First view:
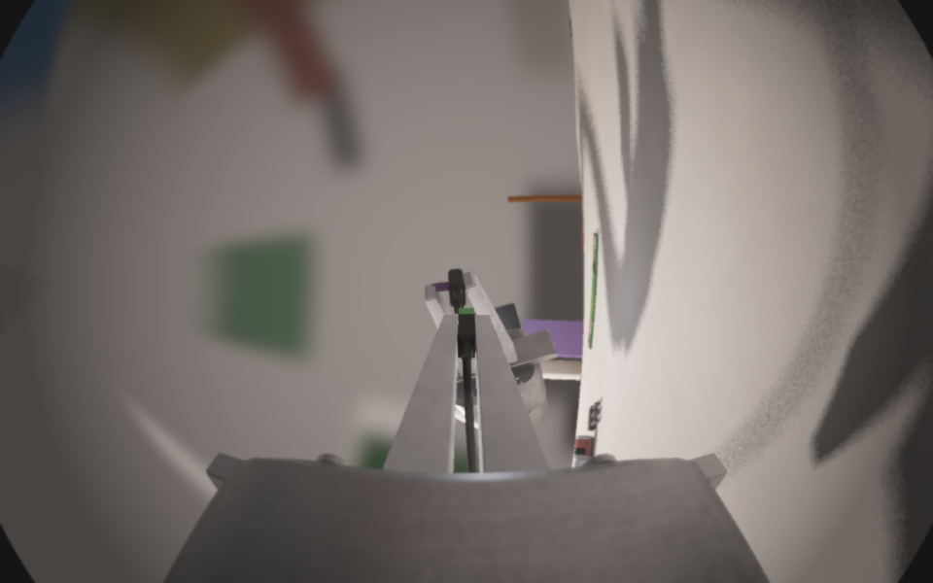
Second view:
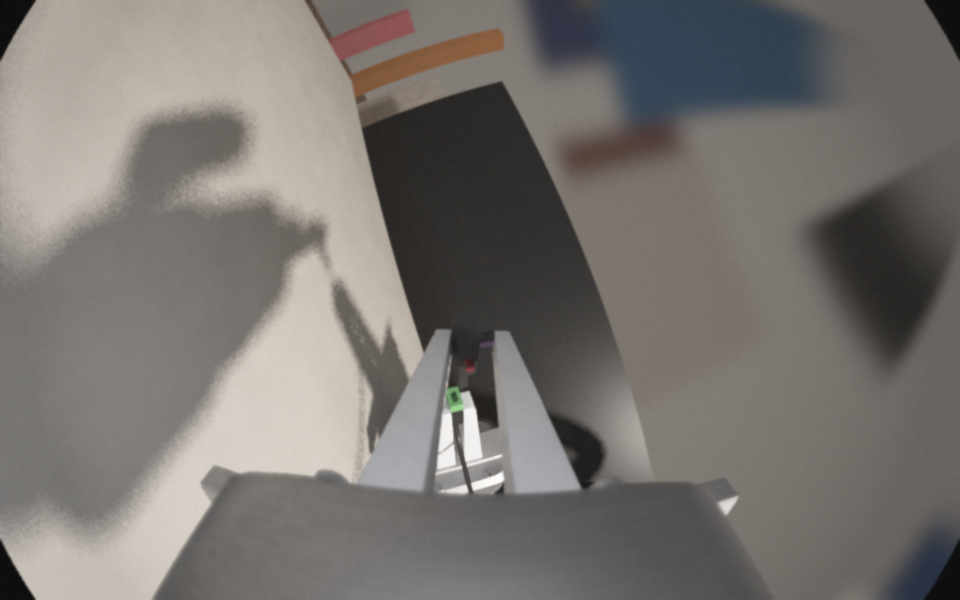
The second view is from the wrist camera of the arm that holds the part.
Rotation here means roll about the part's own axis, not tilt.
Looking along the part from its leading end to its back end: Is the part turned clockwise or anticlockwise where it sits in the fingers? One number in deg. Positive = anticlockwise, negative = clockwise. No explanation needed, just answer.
-15
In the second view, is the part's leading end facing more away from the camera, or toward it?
away
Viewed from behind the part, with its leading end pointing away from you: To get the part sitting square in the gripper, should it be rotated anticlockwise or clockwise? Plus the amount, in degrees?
clockwise, 15°
